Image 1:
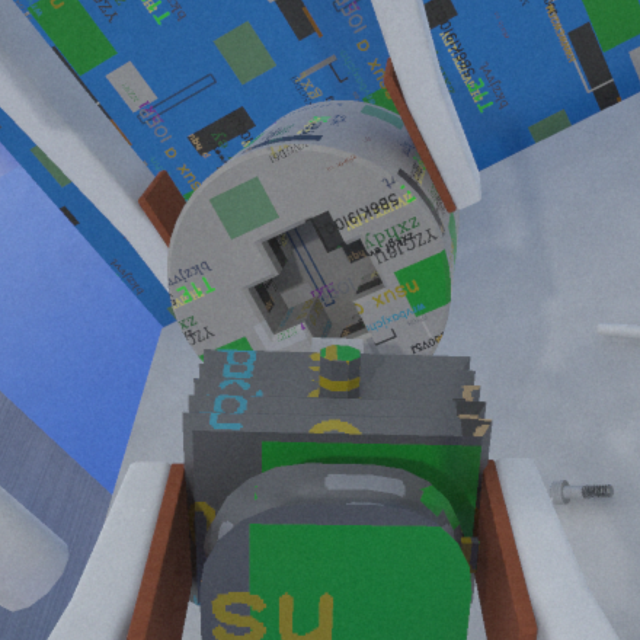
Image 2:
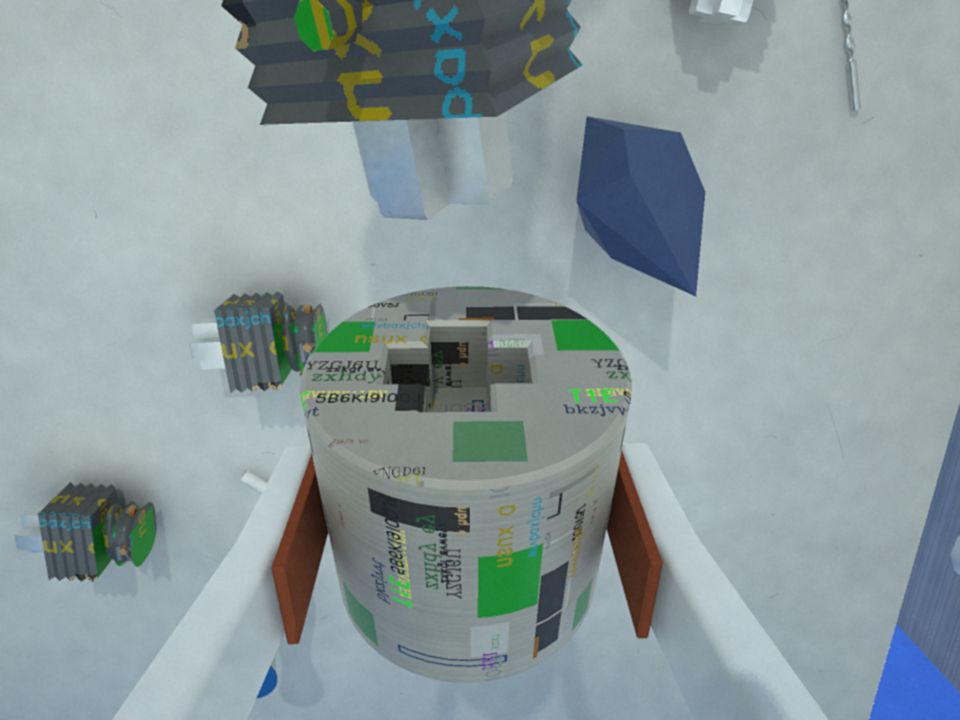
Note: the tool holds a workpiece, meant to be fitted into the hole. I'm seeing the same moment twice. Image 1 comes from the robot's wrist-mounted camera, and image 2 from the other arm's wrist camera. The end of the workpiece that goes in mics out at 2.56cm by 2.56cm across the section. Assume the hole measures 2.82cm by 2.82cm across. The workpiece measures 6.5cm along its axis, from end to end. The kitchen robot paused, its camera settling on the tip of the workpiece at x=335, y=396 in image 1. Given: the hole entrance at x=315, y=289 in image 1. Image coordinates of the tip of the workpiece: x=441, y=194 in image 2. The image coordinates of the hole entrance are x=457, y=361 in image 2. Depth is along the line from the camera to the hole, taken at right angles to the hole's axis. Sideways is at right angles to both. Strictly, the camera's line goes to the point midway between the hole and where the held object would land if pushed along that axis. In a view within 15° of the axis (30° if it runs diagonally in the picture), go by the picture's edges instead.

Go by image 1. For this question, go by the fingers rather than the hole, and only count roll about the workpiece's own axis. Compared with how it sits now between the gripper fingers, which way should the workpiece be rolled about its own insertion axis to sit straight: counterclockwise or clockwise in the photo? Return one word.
counterclockwise
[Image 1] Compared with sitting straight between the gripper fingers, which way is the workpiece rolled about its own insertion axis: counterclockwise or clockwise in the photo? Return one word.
clockwise
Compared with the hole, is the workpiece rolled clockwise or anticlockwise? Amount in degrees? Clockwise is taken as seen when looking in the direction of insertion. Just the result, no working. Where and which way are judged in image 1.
29° clockwise
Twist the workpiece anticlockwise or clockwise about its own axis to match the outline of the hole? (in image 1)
Anticlockwise
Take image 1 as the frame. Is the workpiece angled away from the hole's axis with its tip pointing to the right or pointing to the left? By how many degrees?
8° left
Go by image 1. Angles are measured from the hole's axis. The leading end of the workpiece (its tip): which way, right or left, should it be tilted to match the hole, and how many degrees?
Right, 8°
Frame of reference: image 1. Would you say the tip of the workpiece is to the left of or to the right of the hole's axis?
Right
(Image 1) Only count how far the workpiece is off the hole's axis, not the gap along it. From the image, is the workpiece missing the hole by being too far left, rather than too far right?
No
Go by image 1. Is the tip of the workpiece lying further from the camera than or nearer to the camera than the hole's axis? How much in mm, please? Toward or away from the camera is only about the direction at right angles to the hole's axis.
7.3 mm further
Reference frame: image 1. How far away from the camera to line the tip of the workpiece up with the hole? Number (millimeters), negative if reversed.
-7.3
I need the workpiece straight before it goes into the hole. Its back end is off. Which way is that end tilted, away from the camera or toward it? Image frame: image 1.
Toward the camera.
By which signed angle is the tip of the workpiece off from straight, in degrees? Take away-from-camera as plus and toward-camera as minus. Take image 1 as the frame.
+5°
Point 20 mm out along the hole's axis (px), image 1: x=297, y=324
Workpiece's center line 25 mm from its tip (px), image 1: x=335, y=460
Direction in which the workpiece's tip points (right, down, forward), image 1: [-0.06, -0.39, 0.92]
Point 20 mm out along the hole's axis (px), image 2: x=456, y=269
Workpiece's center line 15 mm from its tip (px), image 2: x=425, y=110
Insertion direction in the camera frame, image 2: [-0.01, 0.81, 0.59]
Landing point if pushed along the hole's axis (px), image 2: x=445, y=322
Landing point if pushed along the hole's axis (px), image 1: x=355, y=339
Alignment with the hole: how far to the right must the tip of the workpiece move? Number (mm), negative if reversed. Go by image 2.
2.3
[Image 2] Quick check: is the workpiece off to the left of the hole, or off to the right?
It's off to the left.
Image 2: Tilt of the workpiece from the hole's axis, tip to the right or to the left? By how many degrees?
9° right
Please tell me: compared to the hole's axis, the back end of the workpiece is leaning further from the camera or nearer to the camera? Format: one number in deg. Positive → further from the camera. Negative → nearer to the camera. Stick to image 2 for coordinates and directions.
3
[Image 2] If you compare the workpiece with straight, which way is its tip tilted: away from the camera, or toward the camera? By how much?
Toward the camera, 3 degrees
